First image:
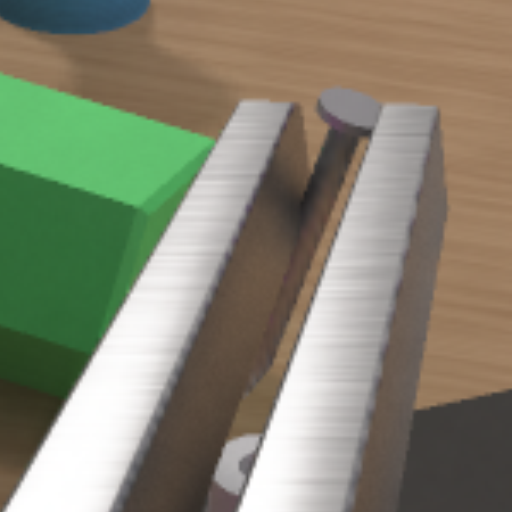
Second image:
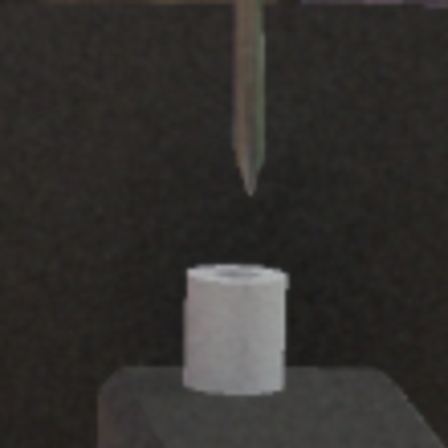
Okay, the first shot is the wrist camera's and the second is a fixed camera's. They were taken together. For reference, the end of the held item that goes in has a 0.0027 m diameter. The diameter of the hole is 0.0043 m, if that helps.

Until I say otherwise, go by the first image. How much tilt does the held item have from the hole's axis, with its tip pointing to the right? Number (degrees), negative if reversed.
-14
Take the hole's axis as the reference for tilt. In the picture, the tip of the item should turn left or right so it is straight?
right
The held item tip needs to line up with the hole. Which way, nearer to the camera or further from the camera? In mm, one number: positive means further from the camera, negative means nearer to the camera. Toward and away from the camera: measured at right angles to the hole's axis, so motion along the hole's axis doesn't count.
0
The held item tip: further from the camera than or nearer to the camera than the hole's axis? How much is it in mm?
0 mm
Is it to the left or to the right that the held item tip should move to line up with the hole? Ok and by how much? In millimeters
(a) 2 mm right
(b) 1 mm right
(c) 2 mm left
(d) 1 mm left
a
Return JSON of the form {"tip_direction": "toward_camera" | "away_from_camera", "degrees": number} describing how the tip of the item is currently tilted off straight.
{"tip_direction": "toward_camera", "degrees": 2}
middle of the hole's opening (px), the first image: [263, 466]
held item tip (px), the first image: [241, 398]
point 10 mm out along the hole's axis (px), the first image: [269, 376]
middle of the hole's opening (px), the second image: [236, 274]
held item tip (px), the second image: [250, 194]
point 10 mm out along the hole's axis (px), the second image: [240, 167]
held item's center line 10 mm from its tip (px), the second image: [249, 94]
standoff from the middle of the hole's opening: 7 mm
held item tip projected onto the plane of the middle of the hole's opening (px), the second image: [247, 270]
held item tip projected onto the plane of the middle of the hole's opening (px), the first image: [238, 462]
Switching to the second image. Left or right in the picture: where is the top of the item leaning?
Left
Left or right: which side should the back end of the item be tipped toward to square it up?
Right
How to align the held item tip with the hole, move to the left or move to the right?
left
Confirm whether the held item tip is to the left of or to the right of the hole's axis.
right
